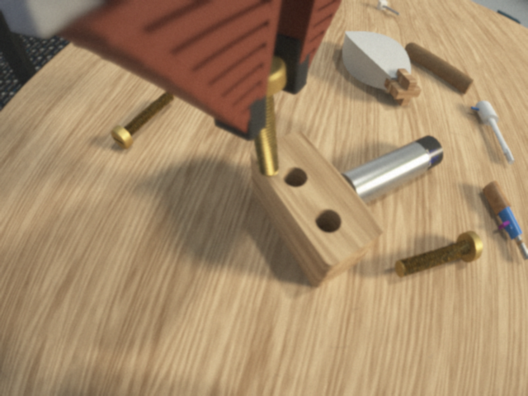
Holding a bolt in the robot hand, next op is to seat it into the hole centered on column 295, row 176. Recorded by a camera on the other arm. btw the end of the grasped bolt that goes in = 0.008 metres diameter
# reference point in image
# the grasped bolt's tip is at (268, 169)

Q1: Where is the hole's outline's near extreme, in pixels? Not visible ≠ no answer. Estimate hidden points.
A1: (294, 187)
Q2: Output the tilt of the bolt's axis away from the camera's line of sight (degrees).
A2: 37
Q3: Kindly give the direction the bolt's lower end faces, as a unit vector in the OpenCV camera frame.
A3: [0.08, 0.51, 0.85]
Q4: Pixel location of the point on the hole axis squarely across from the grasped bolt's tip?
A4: (295, 175)
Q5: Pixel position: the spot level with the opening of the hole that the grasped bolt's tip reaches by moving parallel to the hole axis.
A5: (268, 171)
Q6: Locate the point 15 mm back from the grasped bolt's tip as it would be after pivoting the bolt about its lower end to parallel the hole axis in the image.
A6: (268, 142)
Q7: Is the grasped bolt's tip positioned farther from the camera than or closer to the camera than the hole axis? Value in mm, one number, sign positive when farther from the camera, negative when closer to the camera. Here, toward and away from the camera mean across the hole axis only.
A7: 1.9
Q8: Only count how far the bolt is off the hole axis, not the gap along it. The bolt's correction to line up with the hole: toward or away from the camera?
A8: Toward
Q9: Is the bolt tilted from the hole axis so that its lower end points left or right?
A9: right
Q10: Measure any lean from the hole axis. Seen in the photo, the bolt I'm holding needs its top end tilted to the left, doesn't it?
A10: No
